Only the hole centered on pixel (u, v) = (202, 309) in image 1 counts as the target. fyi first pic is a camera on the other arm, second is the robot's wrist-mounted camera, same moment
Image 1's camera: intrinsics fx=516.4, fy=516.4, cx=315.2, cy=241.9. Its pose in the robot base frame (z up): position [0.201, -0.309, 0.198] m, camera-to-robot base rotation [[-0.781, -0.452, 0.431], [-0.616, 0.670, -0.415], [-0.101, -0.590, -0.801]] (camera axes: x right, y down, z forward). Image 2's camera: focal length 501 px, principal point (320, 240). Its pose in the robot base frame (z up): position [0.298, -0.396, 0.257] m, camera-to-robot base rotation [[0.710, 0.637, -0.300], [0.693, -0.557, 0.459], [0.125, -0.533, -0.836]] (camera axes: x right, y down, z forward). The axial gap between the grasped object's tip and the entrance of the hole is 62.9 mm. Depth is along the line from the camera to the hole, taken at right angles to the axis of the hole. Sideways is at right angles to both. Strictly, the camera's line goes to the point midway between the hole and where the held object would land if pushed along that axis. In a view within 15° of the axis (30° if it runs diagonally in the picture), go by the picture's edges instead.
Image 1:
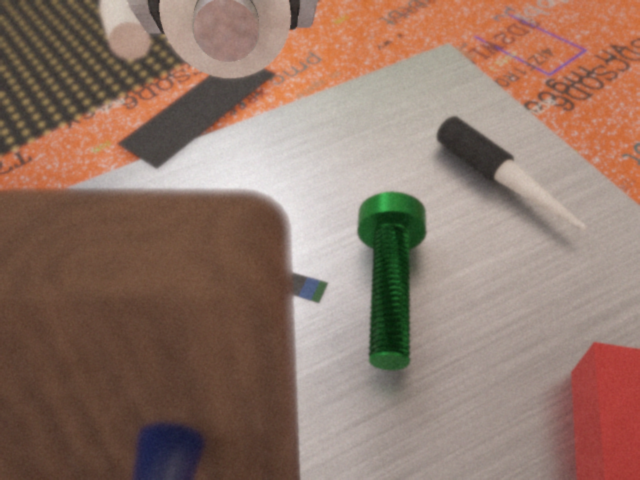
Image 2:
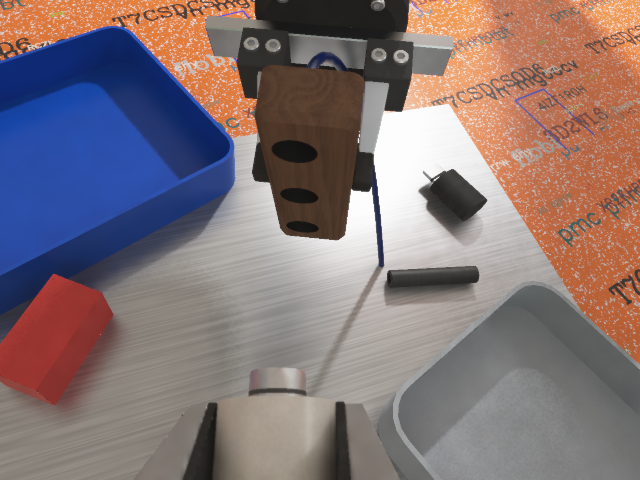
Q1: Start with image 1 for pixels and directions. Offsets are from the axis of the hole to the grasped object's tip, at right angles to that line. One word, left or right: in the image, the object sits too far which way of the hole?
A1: left
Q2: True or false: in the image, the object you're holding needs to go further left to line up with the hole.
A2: False
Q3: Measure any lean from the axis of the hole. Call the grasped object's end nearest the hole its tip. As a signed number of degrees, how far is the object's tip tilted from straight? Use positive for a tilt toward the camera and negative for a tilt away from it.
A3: -3.0°
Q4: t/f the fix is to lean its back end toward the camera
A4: false
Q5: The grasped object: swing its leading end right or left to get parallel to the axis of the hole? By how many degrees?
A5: left, 8.3 degrees
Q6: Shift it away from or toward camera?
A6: Away
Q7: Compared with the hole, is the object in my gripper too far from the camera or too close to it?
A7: It's too close to the camera.
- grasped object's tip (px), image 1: (226, 31)
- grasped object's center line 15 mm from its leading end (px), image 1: (226, 2)
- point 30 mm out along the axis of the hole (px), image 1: (234, 172)
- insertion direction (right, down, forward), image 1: [0.00, 0.63, -0.78]
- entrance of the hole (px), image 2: (294, 152)
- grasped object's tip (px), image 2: (278, 372)
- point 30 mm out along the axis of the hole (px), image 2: (281, 249)
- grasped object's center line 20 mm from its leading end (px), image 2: (275, 467)
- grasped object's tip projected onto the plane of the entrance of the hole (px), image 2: (309, 132)
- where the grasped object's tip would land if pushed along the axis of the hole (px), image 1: (140, 227)
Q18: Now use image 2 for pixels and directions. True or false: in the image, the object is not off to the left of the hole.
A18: True
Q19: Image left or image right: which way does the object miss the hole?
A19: Image right
